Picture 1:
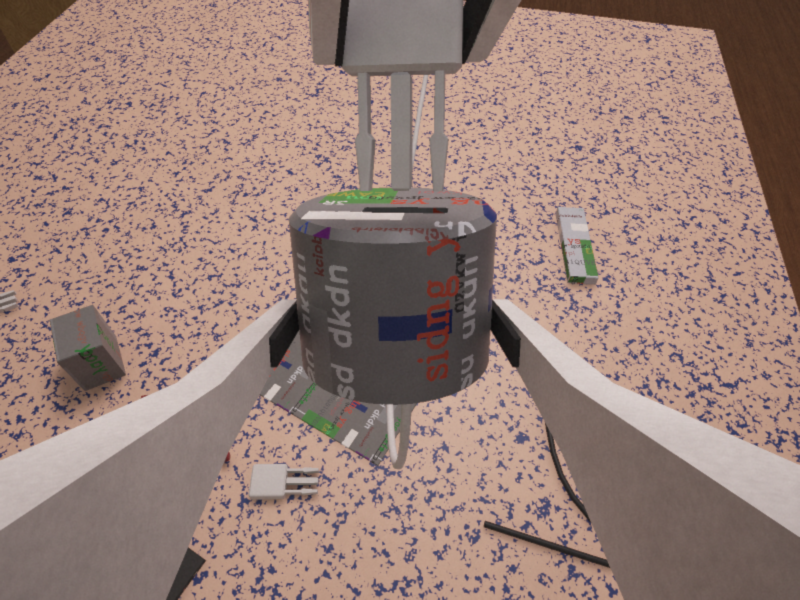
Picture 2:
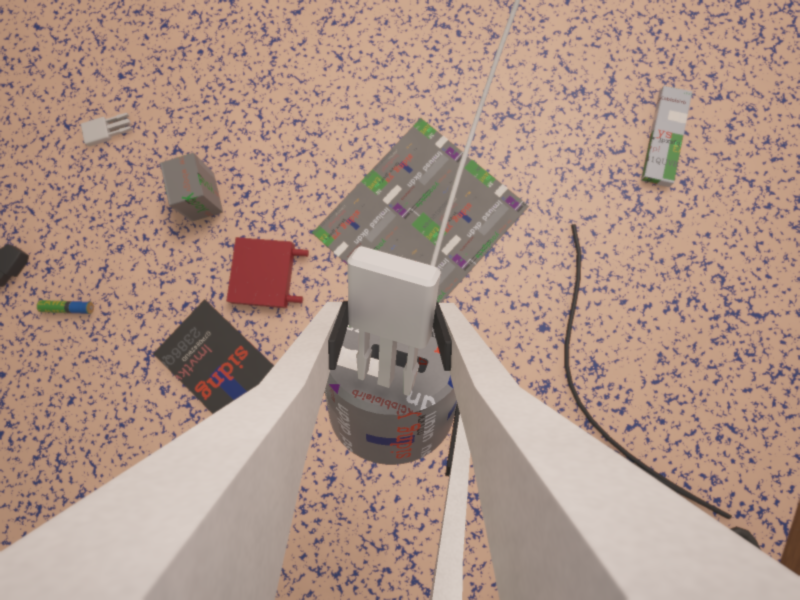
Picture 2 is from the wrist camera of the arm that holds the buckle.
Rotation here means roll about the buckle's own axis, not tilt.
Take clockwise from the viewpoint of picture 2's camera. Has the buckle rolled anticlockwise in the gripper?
No
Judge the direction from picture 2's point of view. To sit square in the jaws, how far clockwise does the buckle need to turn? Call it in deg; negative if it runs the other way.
-21
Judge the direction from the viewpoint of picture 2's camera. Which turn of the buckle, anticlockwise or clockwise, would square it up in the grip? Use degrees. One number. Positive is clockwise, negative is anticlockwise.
-21
